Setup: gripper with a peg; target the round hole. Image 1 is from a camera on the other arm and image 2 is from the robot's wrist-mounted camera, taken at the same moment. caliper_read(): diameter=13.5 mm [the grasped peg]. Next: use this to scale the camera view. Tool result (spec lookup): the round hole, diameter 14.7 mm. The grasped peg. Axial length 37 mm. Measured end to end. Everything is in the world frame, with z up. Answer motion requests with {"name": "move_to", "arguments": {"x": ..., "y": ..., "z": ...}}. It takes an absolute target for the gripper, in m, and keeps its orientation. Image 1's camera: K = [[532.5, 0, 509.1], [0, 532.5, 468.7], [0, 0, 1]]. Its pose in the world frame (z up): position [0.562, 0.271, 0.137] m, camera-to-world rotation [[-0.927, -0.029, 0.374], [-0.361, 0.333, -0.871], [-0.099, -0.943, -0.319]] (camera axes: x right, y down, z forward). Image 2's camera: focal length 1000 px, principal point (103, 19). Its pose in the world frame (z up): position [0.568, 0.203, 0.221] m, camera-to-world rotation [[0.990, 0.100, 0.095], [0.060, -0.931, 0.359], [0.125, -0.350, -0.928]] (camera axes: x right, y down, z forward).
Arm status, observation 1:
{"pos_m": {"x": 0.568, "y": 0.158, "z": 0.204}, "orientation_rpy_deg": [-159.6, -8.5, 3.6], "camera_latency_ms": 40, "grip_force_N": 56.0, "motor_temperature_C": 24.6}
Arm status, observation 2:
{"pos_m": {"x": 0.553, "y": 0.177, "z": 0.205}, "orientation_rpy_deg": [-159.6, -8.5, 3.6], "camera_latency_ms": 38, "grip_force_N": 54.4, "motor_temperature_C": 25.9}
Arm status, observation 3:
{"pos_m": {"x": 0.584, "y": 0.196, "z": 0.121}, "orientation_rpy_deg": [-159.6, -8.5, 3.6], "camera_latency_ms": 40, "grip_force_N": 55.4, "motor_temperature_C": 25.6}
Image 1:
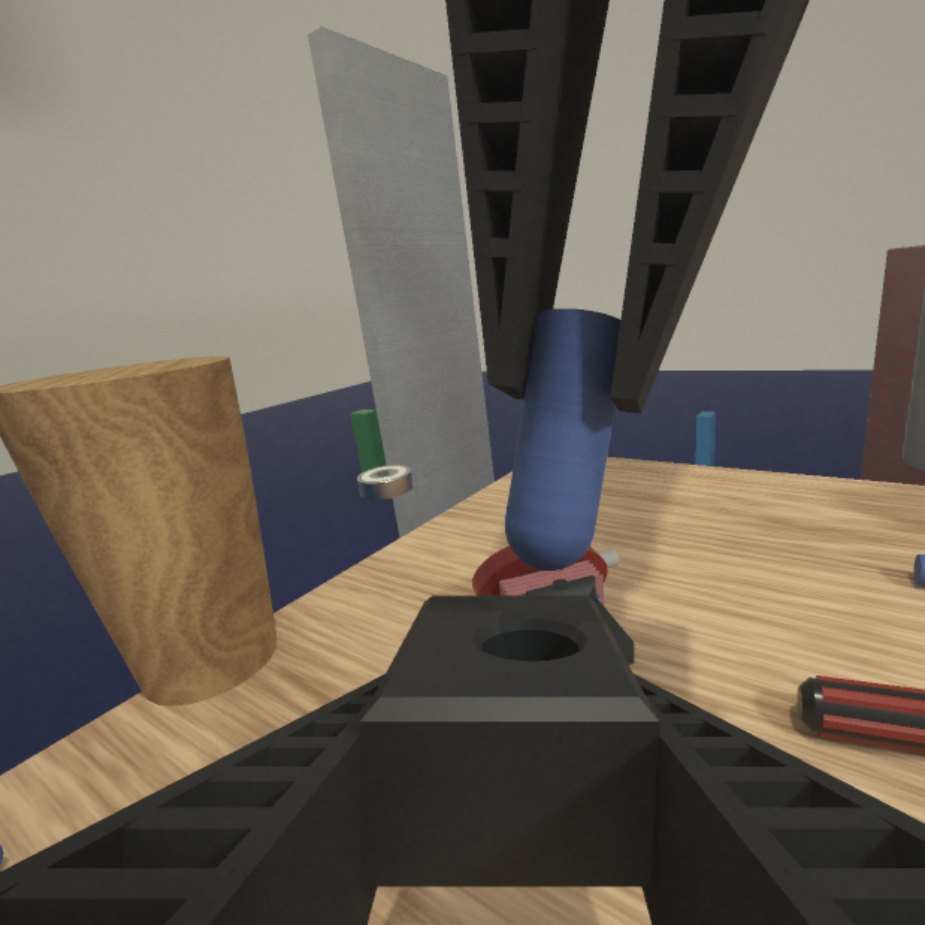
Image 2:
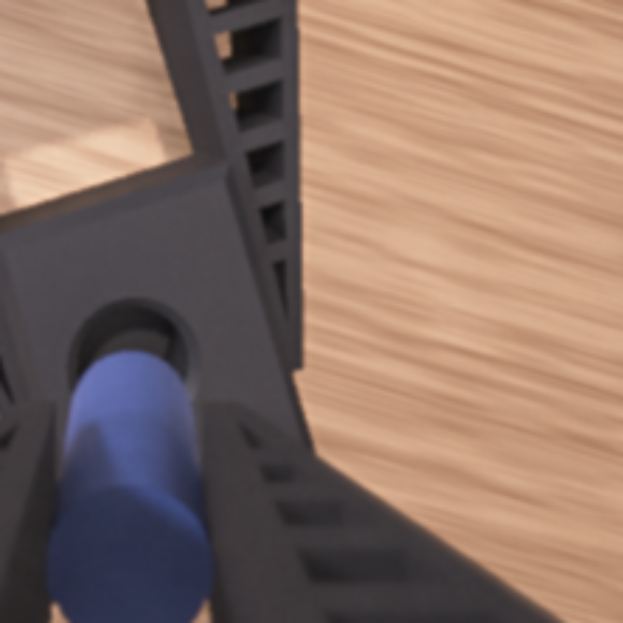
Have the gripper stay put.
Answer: {"name": "move_to", "arguments": {"x": 0.584, "y": 0.196, "z": 0.121}}
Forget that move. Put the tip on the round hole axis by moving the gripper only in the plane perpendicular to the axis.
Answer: {"name": "move_to", "arguments": {"x": 0.586, "y": 0.196, "z": 0.121}}
